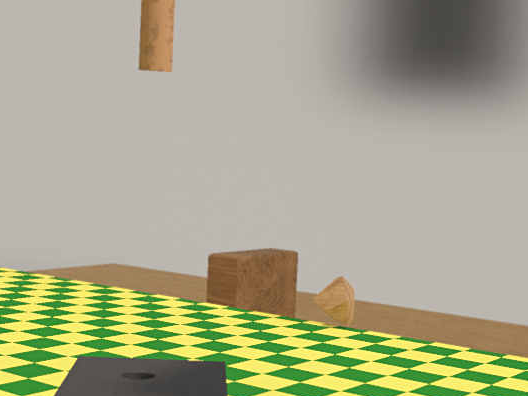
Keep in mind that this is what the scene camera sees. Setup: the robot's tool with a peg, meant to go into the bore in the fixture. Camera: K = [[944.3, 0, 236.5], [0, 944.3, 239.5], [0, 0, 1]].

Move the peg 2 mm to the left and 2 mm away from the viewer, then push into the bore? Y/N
No. Swing the peg's rear end 4° away from the viewer, pivoting on its tip. Then make that move, and slide it straight in.
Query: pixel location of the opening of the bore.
(138, 375)
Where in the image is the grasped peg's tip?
(155, 70)
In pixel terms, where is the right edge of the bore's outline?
(154, 375)
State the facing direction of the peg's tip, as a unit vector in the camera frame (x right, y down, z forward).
[-0.06, 0.99, 0.16]
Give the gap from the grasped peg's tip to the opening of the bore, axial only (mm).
86
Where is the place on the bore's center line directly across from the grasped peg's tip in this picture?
(149, 71)
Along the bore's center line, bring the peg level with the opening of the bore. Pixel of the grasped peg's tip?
(143, 377)
